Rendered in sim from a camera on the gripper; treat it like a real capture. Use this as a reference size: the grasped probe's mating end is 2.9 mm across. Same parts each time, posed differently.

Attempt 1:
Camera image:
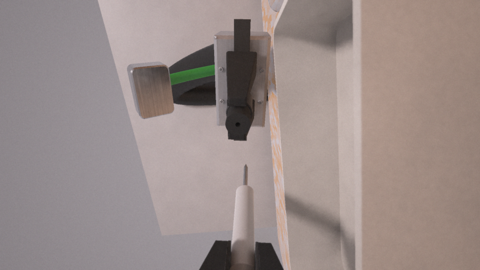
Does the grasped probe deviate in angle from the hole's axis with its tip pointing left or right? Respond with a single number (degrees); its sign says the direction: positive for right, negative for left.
0
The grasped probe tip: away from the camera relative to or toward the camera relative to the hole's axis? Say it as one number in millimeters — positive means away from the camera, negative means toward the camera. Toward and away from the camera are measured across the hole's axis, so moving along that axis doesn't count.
26.5
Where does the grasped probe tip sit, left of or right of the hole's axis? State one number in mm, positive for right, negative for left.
7.4
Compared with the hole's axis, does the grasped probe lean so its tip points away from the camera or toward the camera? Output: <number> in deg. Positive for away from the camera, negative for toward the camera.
0

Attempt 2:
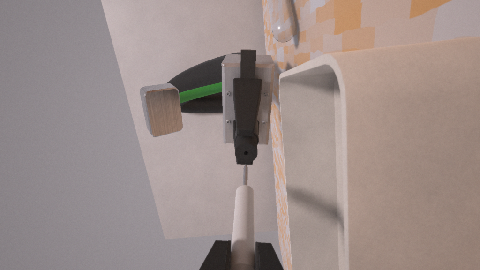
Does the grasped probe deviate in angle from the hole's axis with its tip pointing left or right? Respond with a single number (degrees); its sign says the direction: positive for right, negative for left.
0
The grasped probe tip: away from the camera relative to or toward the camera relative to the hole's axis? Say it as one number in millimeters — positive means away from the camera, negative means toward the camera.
0.0
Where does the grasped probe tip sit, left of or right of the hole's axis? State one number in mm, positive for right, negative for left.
0.0
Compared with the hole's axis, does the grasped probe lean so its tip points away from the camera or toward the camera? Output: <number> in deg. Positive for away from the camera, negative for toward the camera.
0

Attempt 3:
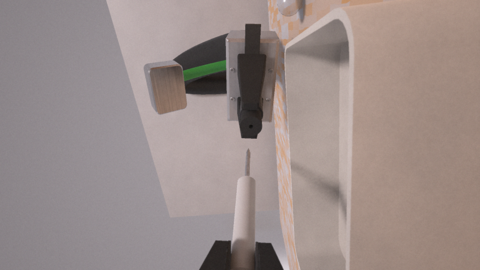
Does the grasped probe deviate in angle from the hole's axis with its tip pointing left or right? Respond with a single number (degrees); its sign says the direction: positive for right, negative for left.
1
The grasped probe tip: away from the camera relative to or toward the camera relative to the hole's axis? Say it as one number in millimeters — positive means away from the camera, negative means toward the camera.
0.3
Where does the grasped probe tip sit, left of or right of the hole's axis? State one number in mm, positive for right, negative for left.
-1.5
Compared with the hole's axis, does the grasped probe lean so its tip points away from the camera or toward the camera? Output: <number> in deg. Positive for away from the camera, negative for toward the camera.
-8

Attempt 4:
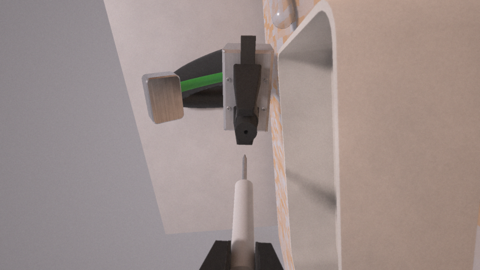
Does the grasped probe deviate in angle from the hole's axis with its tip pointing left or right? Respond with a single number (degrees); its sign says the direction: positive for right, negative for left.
-1
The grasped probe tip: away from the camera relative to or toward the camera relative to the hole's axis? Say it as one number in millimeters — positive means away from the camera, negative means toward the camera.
3.2
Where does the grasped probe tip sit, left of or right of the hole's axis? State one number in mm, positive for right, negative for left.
-0.3
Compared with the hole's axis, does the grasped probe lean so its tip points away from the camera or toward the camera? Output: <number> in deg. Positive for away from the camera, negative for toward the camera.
-7

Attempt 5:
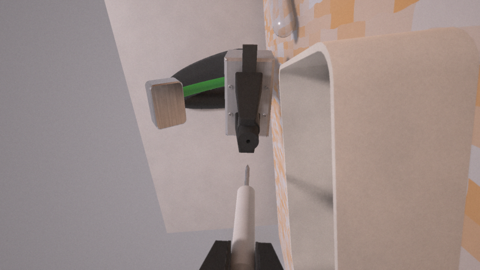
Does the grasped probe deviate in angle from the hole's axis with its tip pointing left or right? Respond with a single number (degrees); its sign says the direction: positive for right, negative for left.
1
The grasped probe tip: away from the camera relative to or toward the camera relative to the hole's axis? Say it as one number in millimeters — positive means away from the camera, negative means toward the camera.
2.3
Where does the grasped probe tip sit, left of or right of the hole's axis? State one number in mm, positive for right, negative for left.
0.0
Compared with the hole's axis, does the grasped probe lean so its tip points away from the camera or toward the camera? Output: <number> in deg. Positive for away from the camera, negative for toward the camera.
1

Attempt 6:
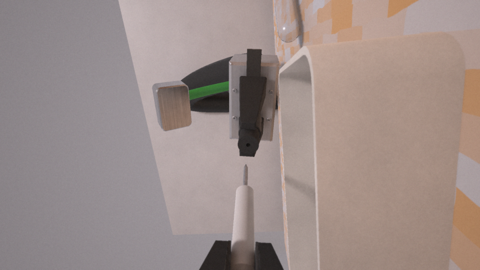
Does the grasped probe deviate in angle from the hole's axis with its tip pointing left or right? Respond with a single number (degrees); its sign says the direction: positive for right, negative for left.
-3
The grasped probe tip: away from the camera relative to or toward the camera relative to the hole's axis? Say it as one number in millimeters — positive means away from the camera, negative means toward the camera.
-0.3
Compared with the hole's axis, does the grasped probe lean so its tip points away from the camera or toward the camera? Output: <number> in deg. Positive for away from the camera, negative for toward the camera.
0

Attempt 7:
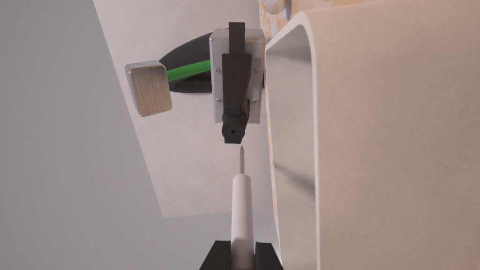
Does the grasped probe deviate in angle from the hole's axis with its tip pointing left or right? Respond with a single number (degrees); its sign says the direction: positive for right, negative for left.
-2
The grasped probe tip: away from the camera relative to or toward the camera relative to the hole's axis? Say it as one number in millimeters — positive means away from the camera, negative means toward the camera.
-1.9
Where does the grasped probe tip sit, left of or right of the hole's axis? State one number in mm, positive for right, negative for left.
6.7
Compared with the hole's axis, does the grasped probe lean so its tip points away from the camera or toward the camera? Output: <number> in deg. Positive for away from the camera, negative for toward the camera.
-9

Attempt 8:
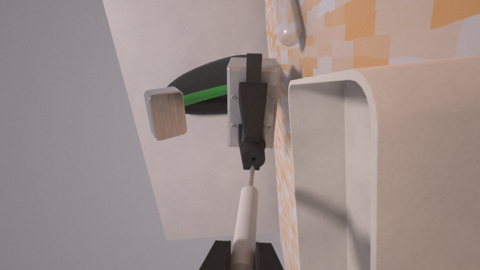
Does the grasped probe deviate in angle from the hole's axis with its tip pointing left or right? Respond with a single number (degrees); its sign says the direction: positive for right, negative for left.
4
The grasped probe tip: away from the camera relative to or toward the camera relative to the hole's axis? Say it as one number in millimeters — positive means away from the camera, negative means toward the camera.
-2.6
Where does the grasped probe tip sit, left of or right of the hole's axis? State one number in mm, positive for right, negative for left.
-0.7
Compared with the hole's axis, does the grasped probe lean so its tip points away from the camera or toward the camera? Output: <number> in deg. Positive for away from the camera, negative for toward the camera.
1
